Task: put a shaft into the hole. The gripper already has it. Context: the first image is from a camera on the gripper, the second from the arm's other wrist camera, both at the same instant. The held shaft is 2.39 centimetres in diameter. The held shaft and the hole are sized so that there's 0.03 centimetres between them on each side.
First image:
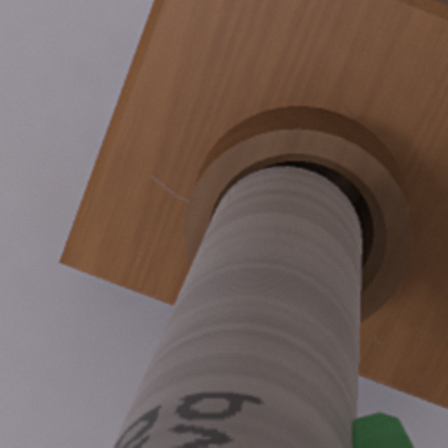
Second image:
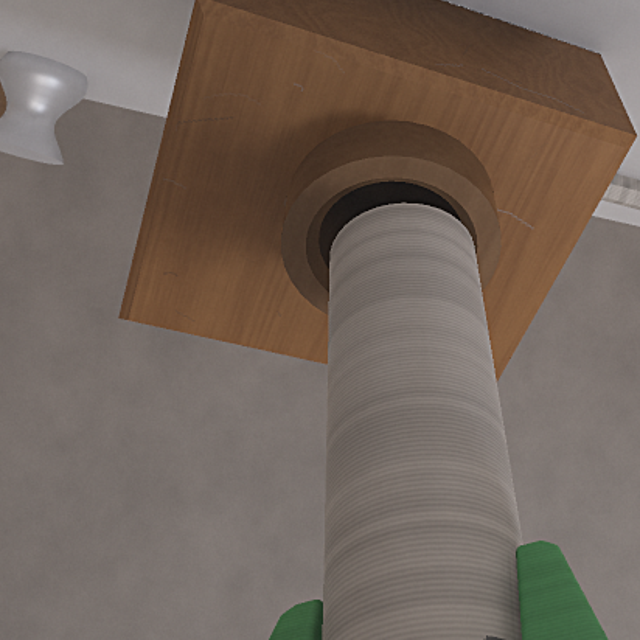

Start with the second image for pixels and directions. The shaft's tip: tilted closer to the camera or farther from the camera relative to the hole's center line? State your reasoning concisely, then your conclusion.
If it were straight, the shaft would be seen about 39° from end-on
It's seen about 43° from end-on
Its tail end leans 43 - 39 = 4° farther from the camera, so its tip points closer to the camera
So: Closer
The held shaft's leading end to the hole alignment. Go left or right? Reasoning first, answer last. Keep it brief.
Tip at (402, 258), hole at (392, 249)
Gap along the axis ≈ 2.1 mm
Pushed straight in, it lands at (402, 250)
Its miss has a component of 10.5 px right
Scale that way ≈ 6.02 px/mm
Offset = 10.5 / 6.02 = 1.7 mm
So: Left
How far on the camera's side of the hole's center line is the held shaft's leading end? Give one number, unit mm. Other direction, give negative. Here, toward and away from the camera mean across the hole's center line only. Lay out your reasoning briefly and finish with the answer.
The second image: tip at (402, 258), hole at (392, 249)
The first image: tip at (285, 239), hole at (297, 236)
Let g be the gap along the axis, d the offset away from the second image's camera, and s the offset to the right in the second image
s ≈ 1.7 mm
In the second image it looks 1.6 mm out along the axis: 0.62 g + 0.79 d - 0.01 s = 1.6
In the first image it looks 0.6 mm out along the axis: 0.44 g - 0.89 d + 0.06 s = 0.6
Solving: g = 2.0 mm, d = 0.4 mm
So: -0.4
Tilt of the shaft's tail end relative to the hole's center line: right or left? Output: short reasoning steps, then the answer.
Tip at (402, 258)
50 mm back along its center line: (423, 540)
If it were straight, that would be at (410, 521)
The difference has a component of 12.4 px right
At about 8.3 px/mm, that's 12.4 / 8.3 = 1.5 mm
Its tail end leans asin(1.5 / 50) = 2° that way, so its tip points left
So: Right
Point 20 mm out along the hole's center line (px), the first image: (291, 301)
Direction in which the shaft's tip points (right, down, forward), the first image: [0.08, -0.16, 0.98]
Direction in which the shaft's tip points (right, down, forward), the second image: [-0.10, -0.63, 0.77]
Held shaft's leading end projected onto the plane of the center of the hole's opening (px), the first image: (286, 233)
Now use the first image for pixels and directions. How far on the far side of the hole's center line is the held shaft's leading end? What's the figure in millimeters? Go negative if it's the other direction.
-0.3
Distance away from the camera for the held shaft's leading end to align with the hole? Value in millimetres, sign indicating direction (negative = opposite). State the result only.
0.3
